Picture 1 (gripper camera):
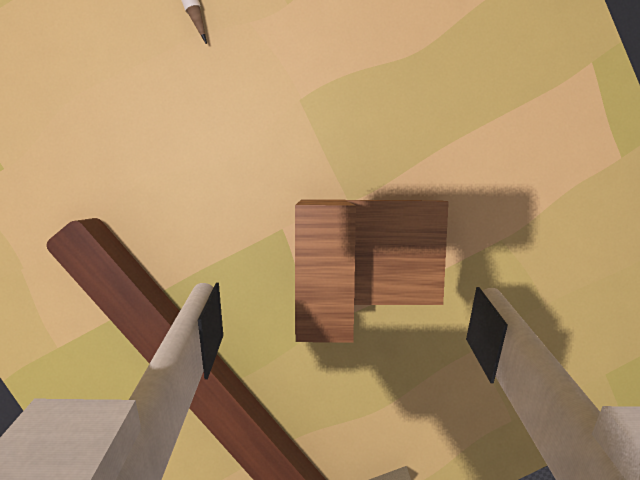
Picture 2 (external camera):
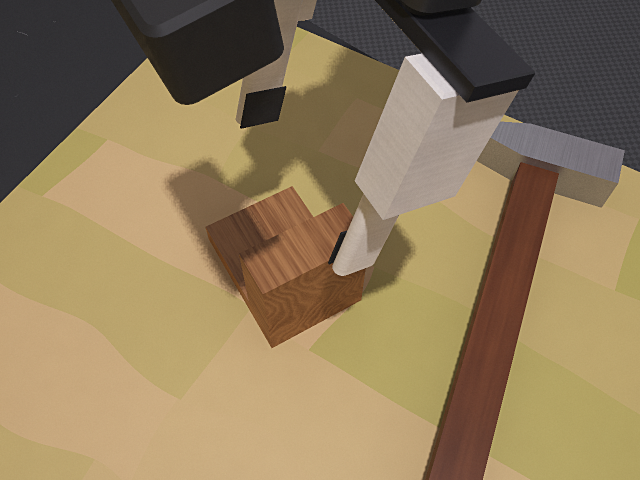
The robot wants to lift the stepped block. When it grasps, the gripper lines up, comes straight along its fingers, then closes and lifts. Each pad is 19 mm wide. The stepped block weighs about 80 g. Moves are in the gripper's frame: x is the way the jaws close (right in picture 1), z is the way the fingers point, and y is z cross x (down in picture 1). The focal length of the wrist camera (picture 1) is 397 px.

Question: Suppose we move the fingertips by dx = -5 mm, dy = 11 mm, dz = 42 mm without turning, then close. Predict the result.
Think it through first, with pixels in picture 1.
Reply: Open fingertips: (233, 275) and (417, 279)
Their height above the table: 63 mm
Way in: clear.
The fingers overlap it by 6 mm from their tips.
Width at the pads: 23 mm
Once gripped, the pads press on it head-on.
Weight: about 80 g
Center of mass: (348, 257)
The pads can hold that.
Answer: It's held firmly, and lifts cleanly.

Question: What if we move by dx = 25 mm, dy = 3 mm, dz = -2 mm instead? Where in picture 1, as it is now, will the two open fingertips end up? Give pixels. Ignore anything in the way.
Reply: (302, 323) and (550, 327)

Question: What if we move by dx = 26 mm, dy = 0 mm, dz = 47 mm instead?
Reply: (309, 248) and (492, 251)

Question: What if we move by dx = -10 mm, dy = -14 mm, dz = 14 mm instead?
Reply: (196, 247) and (432, 252)

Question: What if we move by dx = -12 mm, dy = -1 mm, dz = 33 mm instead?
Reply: (208, 260) and (408, 263)
